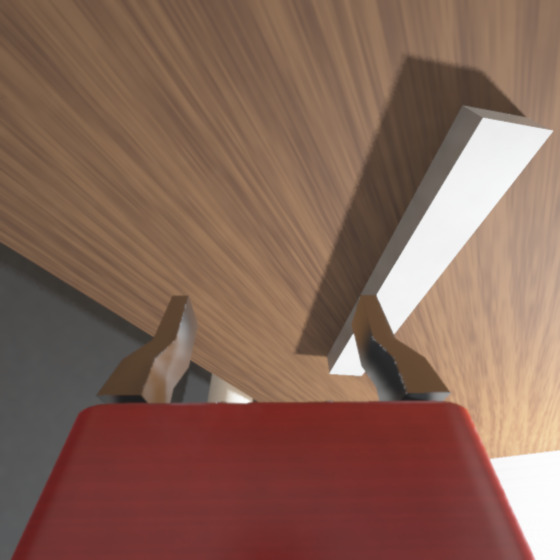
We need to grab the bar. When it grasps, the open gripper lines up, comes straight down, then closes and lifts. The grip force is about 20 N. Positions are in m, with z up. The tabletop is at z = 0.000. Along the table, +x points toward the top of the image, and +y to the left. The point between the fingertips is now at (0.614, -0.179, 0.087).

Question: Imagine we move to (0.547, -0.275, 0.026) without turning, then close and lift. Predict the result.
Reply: The fingers miss it, and close on air.
